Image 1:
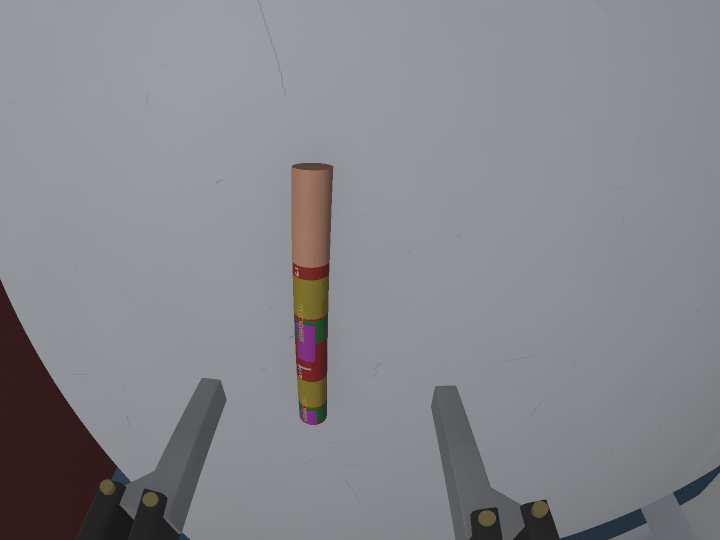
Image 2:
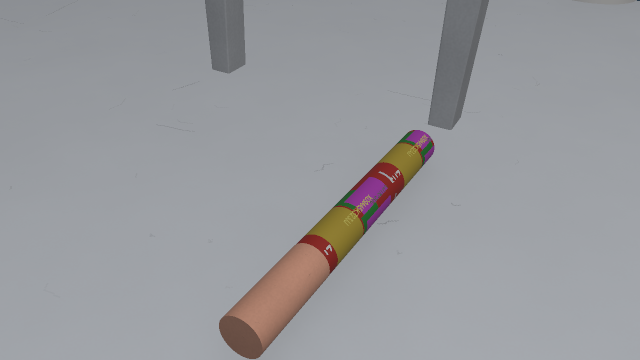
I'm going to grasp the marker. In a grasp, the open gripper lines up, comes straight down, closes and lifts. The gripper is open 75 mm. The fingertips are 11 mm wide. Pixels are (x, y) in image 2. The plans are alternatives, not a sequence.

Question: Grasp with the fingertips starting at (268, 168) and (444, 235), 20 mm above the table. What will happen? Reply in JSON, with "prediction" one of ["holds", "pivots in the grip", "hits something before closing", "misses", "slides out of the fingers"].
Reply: {"prediction": "misses"}

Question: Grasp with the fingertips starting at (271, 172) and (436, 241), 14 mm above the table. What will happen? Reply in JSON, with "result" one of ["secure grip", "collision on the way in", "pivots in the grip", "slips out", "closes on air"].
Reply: {"result": "slips out"}

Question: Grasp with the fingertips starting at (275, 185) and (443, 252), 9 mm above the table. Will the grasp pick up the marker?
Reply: Yes

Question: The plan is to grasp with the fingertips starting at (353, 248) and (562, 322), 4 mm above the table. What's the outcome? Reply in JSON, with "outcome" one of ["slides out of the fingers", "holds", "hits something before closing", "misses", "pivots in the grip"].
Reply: {"outcome": "hits something before closing"}

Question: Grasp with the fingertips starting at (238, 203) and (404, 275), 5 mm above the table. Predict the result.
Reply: It's held firmly, and lifts cleanly.
